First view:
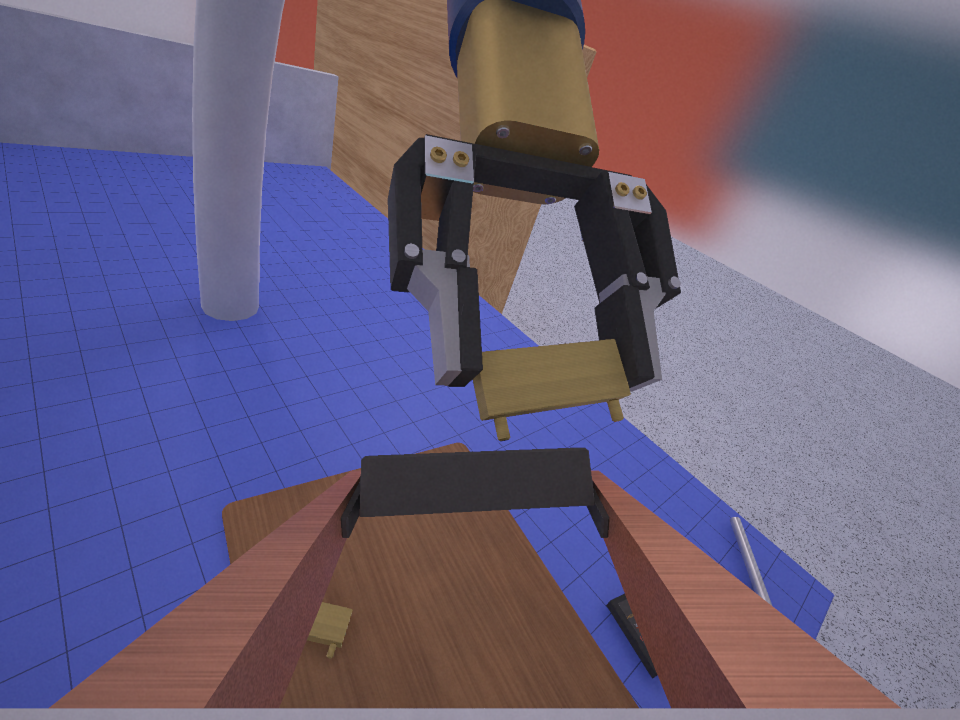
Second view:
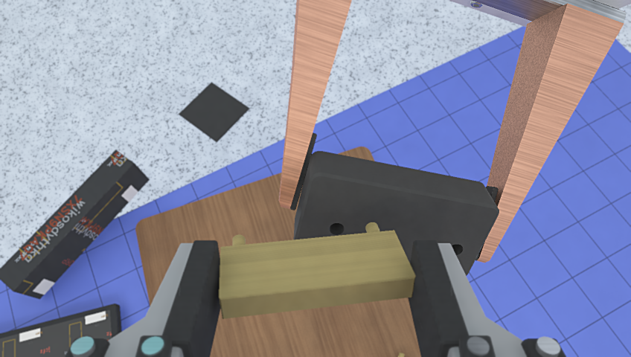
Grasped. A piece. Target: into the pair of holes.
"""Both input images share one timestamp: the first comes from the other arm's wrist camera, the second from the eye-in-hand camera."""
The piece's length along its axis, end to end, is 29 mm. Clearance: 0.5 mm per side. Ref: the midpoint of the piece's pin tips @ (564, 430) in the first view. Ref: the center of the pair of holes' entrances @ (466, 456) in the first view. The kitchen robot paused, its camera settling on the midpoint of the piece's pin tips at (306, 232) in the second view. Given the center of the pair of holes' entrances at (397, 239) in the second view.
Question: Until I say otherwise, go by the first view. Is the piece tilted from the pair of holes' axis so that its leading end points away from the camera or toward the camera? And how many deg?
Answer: away, 1 degree
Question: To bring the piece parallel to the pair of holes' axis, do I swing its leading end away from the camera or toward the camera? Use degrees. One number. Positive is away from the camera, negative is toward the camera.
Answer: -1
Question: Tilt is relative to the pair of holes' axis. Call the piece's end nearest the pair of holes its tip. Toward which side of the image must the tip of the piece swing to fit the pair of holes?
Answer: Left
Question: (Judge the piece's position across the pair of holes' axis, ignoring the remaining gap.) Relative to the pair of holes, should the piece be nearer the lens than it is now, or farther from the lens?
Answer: Nearer
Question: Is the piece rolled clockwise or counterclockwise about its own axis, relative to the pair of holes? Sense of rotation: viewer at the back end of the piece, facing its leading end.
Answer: counterclockwise
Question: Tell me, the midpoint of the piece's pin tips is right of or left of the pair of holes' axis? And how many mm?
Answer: right, 33 mm
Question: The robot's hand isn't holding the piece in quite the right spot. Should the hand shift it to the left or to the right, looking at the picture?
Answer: It should shift it to the left.
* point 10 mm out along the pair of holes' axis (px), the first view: (465, 425)
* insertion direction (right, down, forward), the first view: [0.04, 0.96, -0.29]
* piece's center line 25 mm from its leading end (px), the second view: (318, 288)
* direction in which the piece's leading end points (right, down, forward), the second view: [-0.15, -0.53, 0.83]
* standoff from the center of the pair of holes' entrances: 7 mm
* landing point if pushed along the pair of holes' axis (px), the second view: (306, 219)
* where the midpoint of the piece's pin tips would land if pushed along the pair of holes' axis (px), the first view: (566, 452)
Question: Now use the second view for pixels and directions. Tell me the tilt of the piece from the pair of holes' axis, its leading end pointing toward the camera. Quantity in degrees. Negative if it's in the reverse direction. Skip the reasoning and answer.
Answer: 3
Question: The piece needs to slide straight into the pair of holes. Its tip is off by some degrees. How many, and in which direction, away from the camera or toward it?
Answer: 3 degrees, toward the camera.
